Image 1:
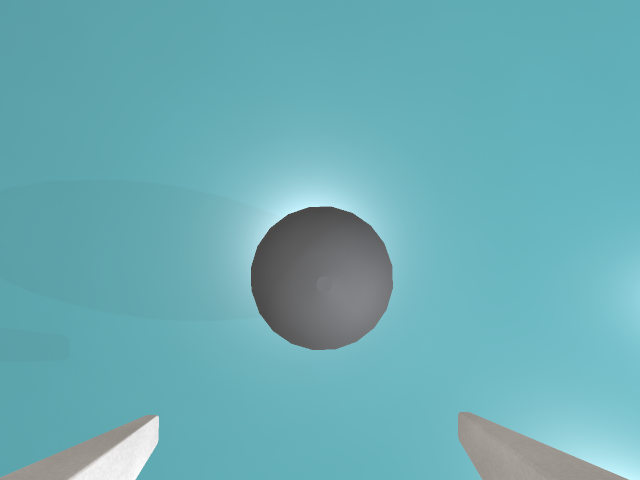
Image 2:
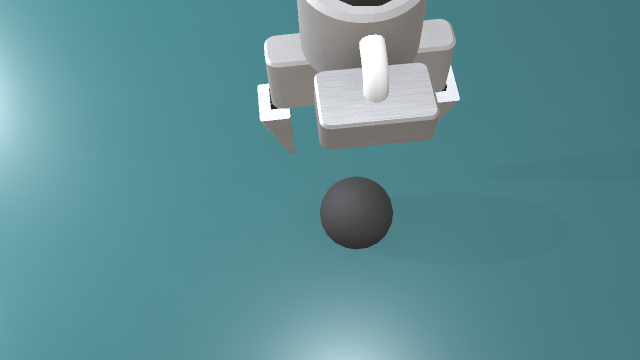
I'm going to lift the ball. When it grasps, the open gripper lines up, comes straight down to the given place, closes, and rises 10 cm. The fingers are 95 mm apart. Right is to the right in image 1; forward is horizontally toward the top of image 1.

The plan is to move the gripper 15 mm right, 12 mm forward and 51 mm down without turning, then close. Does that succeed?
No

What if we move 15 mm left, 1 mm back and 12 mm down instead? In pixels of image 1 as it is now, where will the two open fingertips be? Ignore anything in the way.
[129, 414] and [402, 411]

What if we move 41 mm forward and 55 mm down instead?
[209, 279] and [410, 279]
